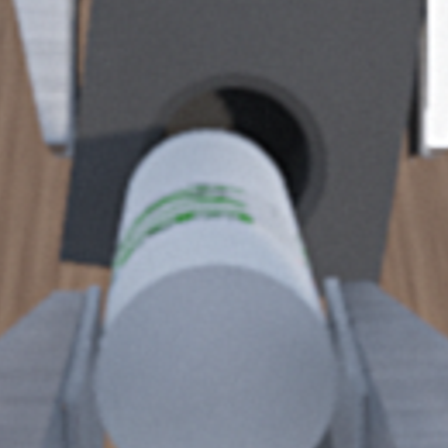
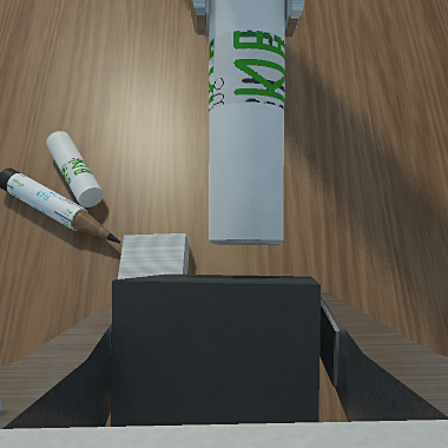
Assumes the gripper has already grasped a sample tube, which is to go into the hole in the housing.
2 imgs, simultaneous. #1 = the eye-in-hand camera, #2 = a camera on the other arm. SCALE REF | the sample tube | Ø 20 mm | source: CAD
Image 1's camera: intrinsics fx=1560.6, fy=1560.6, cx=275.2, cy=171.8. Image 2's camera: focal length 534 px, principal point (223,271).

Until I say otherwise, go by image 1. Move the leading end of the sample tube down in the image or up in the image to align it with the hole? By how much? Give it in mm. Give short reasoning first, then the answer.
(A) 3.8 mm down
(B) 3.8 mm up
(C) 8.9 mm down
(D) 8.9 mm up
Tip at (206,208), hole at (234,165)
Gap along the axis ≈ 8.7 mm
Pushed straight in, it lands at (206,194)
Its miss has a component of 28.2 px down in the image
Scale that way ≈ 7.43 px/mm
Offset = 28.2 / 7.43 = 3.8 mm
Final answer: B
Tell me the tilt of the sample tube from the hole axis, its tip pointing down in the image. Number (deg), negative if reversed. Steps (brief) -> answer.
Tip at (206,208)
50 mm back along its center line: (212,315)
If it were straight, that would be at (207,321)
The difference has a component of 6.1 px up in the image
At about 10.13 px/mm, that's 6.1 / 10.13 = 0.6 mm
Its tail end leans asin(0.6 / 50) = 1° that way, so its tip points down in the image
Final answer: 1
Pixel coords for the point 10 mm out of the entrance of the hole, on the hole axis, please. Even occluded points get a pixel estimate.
(236,180)
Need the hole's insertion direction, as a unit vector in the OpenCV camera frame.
[-0.05, -0.19, 0.98]
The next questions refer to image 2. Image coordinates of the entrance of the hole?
(232,276)
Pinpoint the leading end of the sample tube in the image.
(245,244)
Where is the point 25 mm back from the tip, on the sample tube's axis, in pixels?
(246,150)
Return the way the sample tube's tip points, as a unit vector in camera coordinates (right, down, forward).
[0.00, 1.00, 0.03]
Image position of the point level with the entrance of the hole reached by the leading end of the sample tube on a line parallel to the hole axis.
(245,276)
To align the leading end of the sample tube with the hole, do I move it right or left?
left
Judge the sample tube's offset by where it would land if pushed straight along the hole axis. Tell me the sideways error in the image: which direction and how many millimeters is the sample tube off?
Right, 3.5 mm
